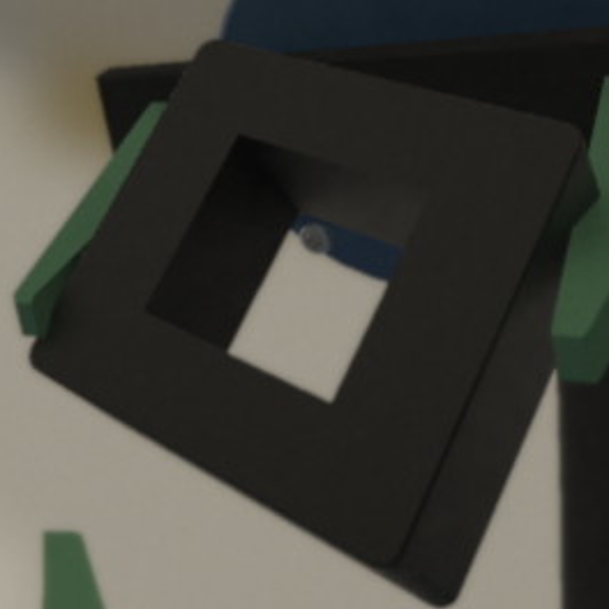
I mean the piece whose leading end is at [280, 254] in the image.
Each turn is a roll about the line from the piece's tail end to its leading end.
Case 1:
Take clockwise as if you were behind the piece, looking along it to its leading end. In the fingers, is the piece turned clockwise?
No

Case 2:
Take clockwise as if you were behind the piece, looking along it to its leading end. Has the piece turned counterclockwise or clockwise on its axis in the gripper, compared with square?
Counterclockwise

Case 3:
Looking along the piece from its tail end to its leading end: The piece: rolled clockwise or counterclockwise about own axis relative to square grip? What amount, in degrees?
Counterclockwise, 20 deg

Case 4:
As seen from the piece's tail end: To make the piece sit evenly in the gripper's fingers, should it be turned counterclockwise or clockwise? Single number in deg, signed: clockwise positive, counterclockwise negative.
20
